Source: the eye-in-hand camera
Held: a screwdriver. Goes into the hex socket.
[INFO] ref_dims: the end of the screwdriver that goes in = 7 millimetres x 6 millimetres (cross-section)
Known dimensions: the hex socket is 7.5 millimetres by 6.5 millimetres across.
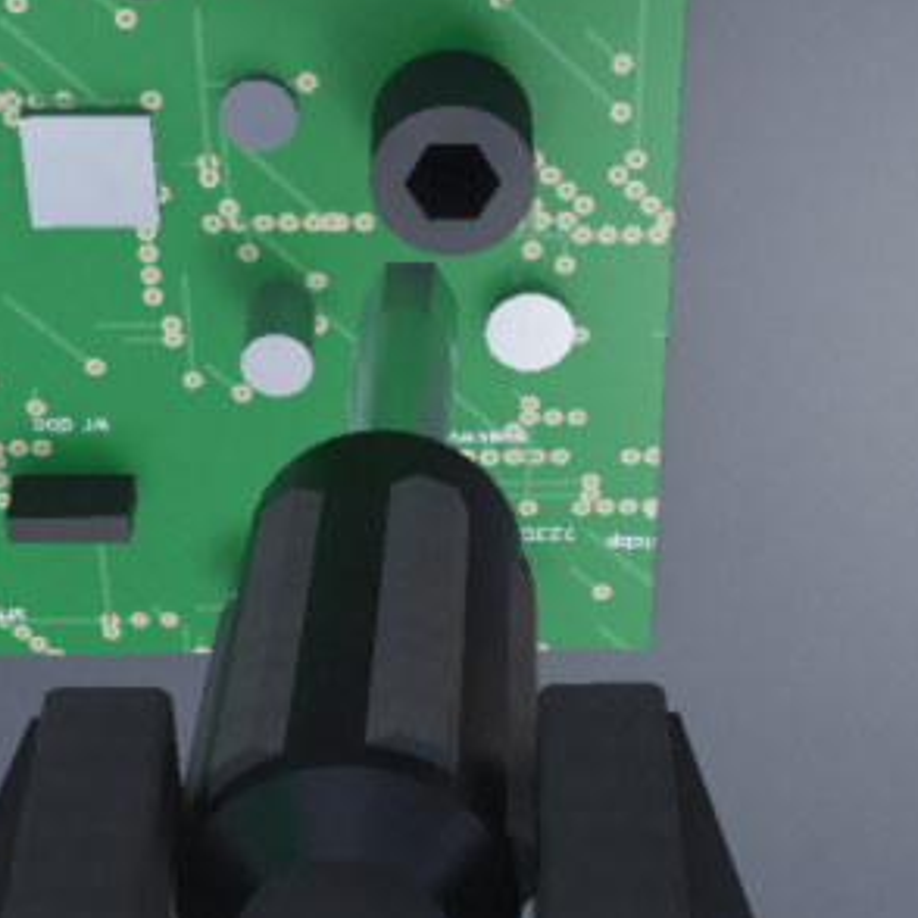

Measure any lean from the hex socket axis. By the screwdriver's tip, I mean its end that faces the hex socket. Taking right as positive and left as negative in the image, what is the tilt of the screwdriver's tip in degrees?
2°
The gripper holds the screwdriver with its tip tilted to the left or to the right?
The tip is tilted to the right.
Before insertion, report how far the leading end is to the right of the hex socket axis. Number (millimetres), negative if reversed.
-3.1
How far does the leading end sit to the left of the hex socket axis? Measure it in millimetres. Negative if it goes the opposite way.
3.1
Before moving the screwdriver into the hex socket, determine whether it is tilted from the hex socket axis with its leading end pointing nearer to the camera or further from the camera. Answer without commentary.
further
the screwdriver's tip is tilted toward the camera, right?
no
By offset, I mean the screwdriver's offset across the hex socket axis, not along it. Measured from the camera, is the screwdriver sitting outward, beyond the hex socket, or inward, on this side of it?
Outward
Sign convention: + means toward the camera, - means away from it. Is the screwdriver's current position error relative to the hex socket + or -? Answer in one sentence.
The error is -.
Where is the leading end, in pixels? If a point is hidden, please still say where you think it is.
(411,299)
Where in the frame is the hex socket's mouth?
(452,182)
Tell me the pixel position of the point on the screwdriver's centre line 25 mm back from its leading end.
(395,448)
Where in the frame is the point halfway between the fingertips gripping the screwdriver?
(359,803)
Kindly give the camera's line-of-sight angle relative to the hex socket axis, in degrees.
29
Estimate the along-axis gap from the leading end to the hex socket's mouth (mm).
12.0
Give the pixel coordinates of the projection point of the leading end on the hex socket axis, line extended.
(453,264)
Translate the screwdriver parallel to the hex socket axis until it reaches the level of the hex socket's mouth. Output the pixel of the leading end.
(412,217)
